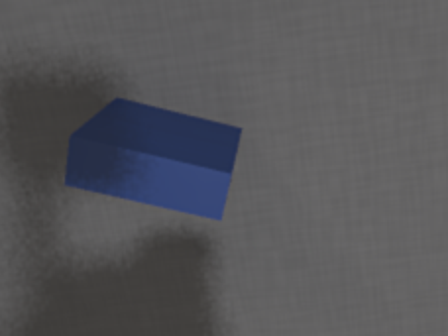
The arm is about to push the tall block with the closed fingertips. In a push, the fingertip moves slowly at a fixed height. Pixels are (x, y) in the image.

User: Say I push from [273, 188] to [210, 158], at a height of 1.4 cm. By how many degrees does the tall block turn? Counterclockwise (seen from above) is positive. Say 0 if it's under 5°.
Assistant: 0
